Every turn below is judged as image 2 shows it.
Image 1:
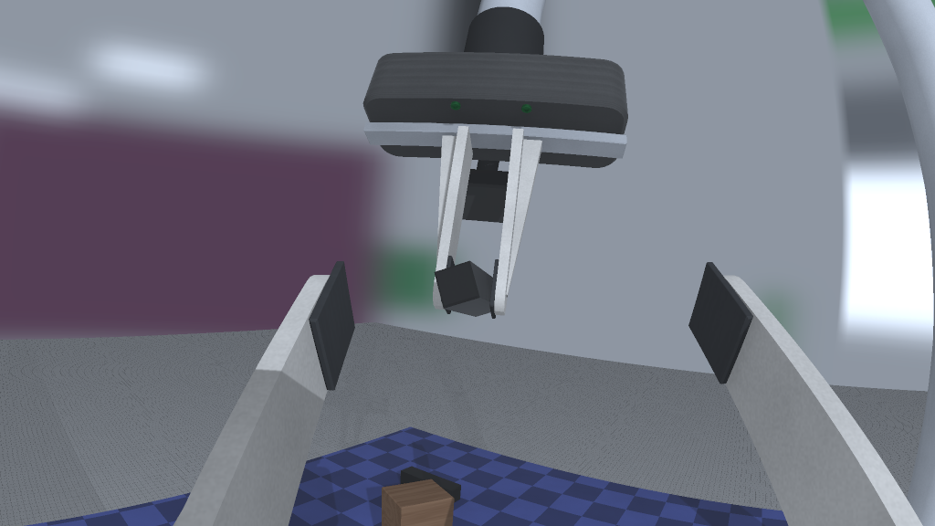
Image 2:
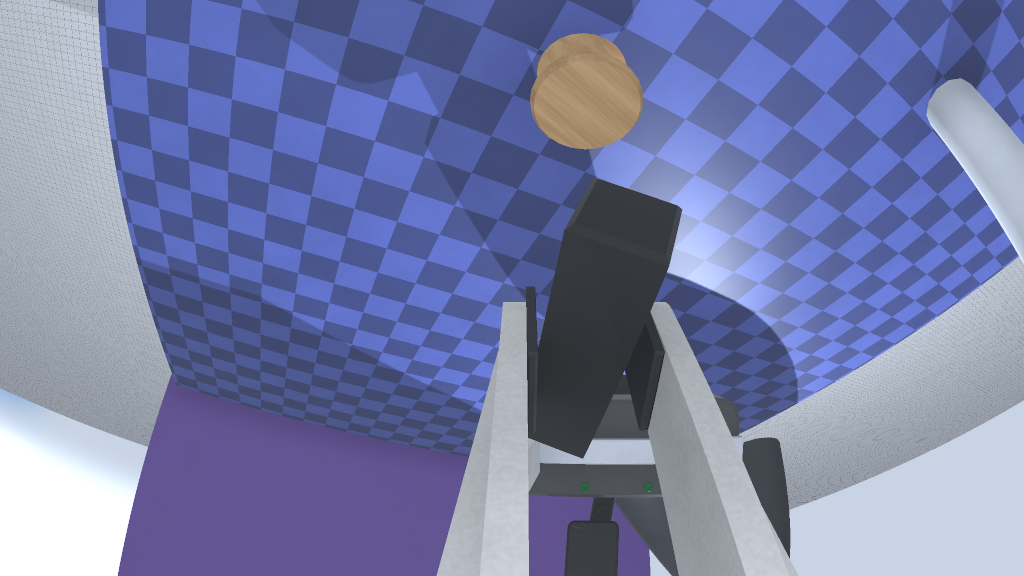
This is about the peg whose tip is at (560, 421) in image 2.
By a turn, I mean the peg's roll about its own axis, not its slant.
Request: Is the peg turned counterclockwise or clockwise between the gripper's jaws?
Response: clockwise

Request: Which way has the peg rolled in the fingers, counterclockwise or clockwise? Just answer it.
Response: clockwise
